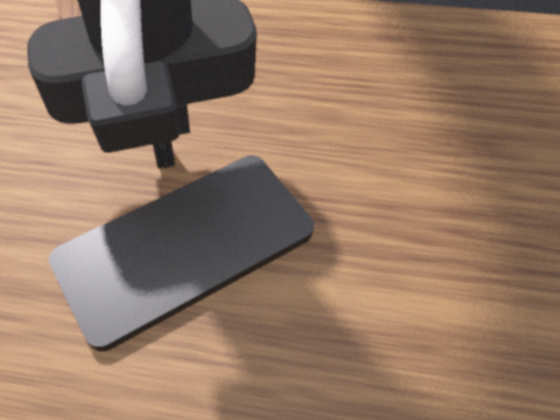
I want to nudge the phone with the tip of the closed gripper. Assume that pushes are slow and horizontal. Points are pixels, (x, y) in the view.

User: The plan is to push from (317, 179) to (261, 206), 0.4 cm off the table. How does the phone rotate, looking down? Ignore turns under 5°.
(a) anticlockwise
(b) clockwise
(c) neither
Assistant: c
